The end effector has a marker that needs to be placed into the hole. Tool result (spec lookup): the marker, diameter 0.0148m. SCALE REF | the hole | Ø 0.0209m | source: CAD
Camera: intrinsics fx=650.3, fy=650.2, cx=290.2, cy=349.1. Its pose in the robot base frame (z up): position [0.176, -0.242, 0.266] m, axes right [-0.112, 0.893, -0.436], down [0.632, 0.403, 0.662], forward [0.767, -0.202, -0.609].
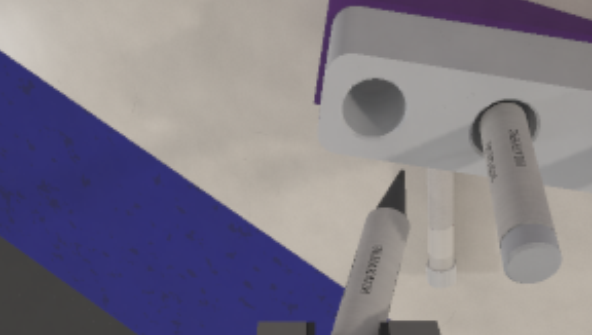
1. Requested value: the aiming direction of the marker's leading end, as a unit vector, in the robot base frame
[-0.16, -0.19, -0.97]
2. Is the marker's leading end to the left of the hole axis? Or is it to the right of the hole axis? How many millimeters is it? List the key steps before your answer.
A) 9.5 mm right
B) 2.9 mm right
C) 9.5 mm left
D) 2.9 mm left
Leading end at (402, 171), hole at (373, 110)
Gap along the axis ≈ 1.8 mm
Pushed straight in, it lands at (402, 168)
Its miss has a component of 28.3 px right
Scale that way ≈ 2.97 px/mm
Offset = 28.3 / 2.97 = 9.5 mm
So: A
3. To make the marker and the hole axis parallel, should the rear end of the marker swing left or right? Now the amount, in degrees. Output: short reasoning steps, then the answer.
Leading end at (402, 171)
50 mm back along its center line: (372, 280)
If it were straight, that would be at (404, 267)
The difference has a component of 32.5 px left
At about 3.29 px/mm, that's 32.5 / 3.29 = 9.9 mm
Its rear end leans asin(9.9 / 50) = 11° that way, so its leading end points right
So: right, 11°
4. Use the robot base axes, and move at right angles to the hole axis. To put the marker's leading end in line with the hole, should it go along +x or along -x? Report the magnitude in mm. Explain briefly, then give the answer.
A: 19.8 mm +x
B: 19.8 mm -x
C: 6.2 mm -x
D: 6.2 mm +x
Move right ≈ -9.5 mm, along [-0.23, 0.91, -0.34]
Move to the far side ≈ -22.7 mm, along [0.97, 0.21, -0.08]
x: -9.5 × -0.23 + -22.7 × 0.97 = -19.8 mm
So: B
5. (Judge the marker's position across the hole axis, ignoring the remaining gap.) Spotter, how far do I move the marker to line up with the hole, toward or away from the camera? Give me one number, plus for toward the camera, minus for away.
+22.7 mm
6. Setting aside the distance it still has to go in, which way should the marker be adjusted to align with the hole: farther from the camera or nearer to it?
Nearer
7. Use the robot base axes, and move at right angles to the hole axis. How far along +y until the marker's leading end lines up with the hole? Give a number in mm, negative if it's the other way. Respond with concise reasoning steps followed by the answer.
Move right ≈ -9.5 mm, along [-0.23, 0.91, -0.34]
Move to the far side ≈ -22.7 mm, along [0.97, 0.21, -0.08]
y: -9.5 × 0.91 + -22.7 × 0.21 = -13.4 mm
So: -13.4
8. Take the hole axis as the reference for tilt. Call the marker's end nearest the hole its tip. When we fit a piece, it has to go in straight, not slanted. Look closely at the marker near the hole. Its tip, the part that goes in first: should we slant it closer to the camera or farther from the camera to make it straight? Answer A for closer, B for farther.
B
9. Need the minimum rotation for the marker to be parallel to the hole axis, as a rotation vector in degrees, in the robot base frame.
[-10, -9, 3]
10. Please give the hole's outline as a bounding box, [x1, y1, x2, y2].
[342, 79, 405, 138]
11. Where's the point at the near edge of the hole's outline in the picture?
(373, 79)
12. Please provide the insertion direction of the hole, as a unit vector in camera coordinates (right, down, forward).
[0.09, -0.76, 0.64]
